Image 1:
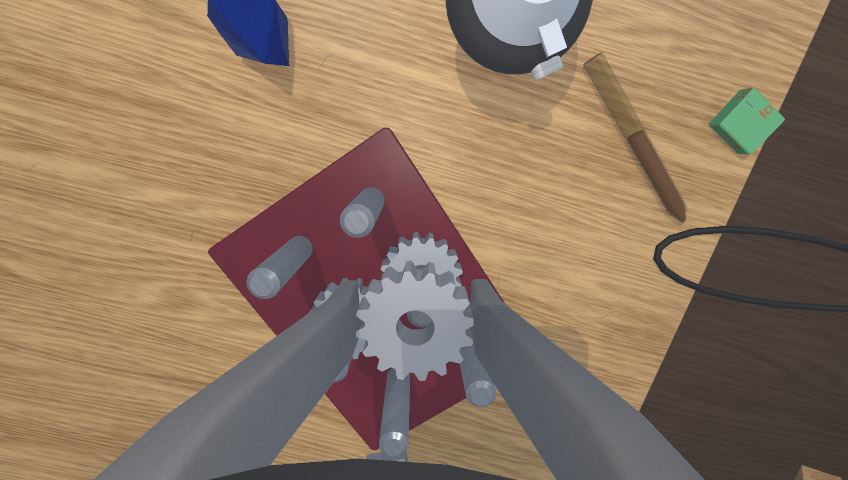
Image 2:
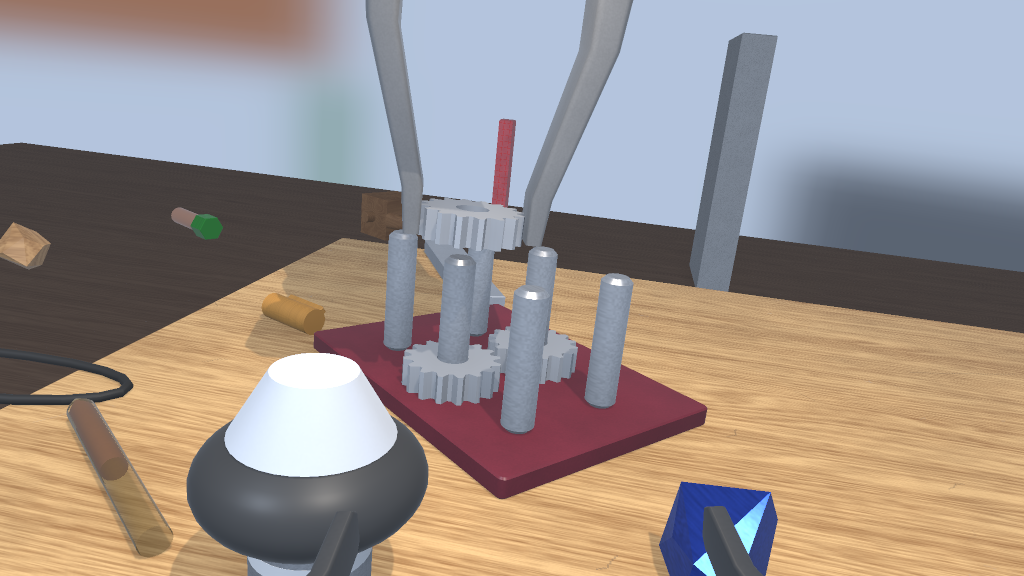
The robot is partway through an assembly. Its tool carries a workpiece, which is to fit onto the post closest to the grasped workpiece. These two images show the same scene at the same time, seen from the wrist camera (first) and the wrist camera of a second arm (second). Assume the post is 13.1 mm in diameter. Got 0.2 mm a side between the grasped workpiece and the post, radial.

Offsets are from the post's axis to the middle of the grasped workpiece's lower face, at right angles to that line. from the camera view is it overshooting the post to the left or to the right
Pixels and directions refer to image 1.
to the left

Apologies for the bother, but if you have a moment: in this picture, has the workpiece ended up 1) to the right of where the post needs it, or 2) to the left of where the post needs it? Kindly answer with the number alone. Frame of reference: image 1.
2

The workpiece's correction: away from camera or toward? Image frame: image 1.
Away from the camera.

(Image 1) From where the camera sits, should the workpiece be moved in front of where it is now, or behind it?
behind

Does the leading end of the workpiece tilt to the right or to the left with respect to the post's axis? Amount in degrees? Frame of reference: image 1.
right, 2°

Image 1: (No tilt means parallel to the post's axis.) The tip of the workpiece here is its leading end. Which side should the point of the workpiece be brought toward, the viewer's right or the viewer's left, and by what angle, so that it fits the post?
The viewer's left, 2°

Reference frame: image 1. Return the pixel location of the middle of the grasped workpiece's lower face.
[416, 313]

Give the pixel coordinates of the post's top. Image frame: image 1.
[422, 314]

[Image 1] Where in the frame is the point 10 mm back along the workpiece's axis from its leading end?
[415, 325]

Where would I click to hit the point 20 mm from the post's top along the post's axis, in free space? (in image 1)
[423, 338]

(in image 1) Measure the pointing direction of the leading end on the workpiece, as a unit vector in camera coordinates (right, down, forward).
[0.01, -0.26, 0.97]

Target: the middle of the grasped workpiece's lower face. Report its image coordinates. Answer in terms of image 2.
[469, 238]

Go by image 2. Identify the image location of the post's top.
[460, 257]

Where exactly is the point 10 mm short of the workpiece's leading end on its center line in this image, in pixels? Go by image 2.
[472, 213]

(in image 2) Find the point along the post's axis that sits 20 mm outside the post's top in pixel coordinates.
[464, 209]

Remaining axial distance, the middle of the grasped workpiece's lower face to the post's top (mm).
9 mm

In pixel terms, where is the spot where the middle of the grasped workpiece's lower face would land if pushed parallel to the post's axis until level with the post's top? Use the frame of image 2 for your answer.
[467, 260]

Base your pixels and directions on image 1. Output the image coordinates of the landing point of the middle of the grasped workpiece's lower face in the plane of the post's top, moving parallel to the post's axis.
[416, 303]
